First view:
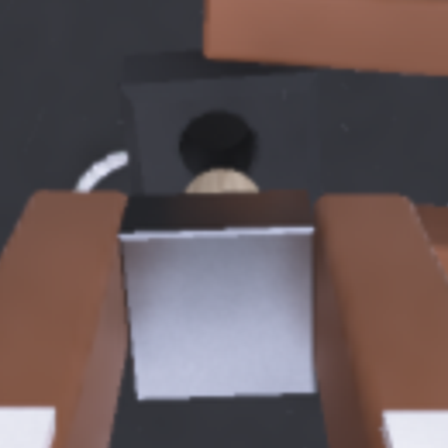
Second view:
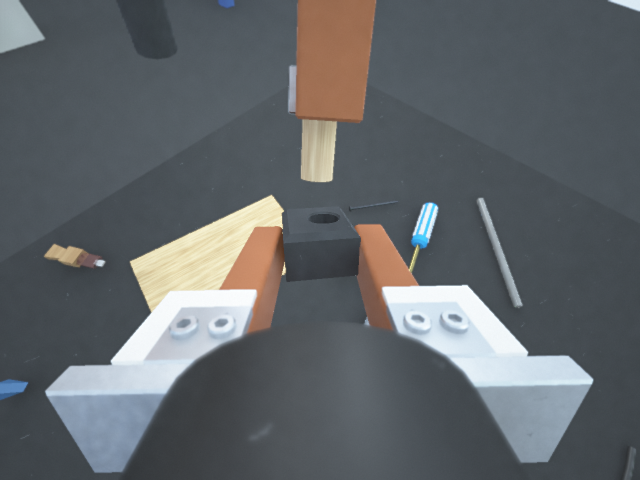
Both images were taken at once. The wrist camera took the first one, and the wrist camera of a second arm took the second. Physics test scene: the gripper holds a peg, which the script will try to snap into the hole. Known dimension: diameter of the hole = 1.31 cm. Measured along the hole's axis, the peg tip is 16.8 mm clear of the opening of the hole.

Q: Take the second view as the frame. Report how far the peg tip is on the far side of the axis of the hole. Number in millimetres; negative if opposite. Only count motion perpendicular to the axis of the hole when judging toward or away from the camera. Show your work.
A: The second view: leading end at x=316, y=178, hole at x=323, y=217
The first view: leading end at x=222, y=207, hole at x=217, y=150
Let g be the gap along the axis, d the offset away from the second view's camera, and s the offset to the right in the second view
s ≈ -2.7 mm
In the second view it looks 15.5 mm out along the axis: 0.94 g + 0.35 d = 15.5
In the first view it looks 0.4 mm across the axis (right is positive): -0.99 d + 0.1 s = 0.4
Solving: g = 16.7 mm, d = -0.7 mm
=> -0.7
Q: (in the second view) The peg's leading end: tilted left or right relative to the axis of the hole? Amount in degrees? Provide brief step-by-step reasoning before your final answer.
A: Leading end at x=316, y=178
20 mm back along its center line: x=319, y=124
If it were straight, that would be at x=315, y=124
The difference has a component of 3.8 px right
At about 2.7 px/mm, that's 3.8 / 2.7 = 1.4 mm
Its back end leans asin(1.4 / 20) = 4° that way, so its leading end points left
=> Left, 4°
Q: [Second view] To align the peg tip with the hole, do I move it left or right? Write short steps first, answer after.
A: Leading end at x=316, y=178, hole at x=323, y=217
Gap along the axis ≈ 16.8 mm
Pushed straight in, it lands at x=317, y=217
Its miss has a component of 6.3 px left
Scale that way ≈ 2.33 px/mm
Offset = 6.3 / 2.33 = 2.7 mm
=> Right
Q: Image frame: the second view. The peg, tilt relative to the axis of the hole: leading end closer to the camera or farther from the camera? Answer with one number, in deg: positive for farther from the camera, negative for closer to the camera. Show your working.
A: If it were straight, the peg would be seen about 77° from end-on
It's seen about 79° from end-on
Its back end leans 79 - 77 = 2° farther from the camera, so its leading end points closer to the camera
=> -2
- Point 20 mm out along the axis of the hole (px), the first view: x=219, y=200
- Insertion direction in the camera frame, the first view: [-0.03, -0.50, 0.86]
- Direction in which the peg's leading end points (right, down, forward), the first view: [-0.01, -0.44, 0.90]
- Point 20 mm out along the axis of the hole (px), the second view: x=323, y=170
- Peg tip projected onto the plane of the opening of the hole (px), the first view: x=220, y=164
